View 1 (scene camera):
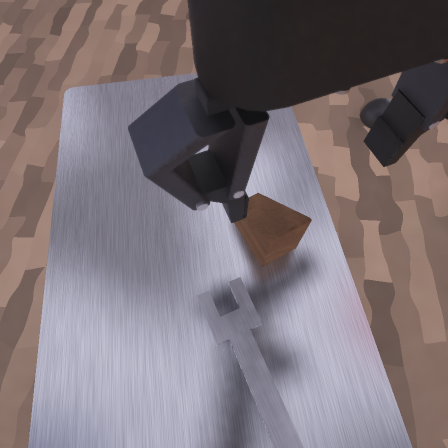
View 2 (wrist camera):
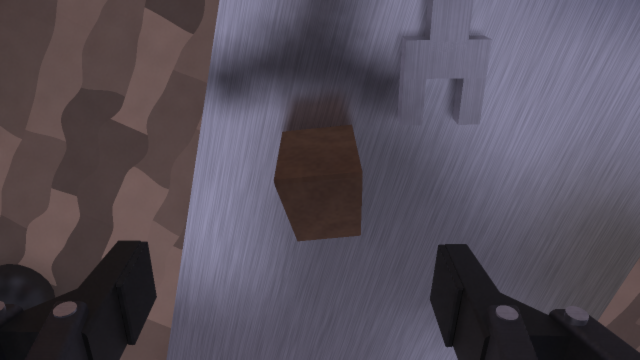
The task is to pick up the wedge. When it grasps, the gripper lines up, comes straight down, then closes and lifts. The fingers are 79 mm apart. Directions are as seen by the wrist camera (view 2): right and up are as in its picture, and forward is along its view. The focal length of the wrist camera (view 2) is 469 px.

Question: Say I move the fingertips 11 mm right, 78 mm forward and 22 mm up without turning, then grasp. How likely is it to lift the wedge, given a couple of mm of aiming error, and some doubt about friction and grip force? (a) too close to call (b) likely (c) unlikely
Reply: b

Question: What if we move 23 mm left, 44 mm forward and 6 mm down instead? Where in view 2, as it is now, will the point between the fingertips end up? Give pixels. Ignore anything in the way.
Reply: (239, 264)

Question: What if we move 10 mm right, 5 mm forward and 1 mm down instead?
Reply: (327, 270)
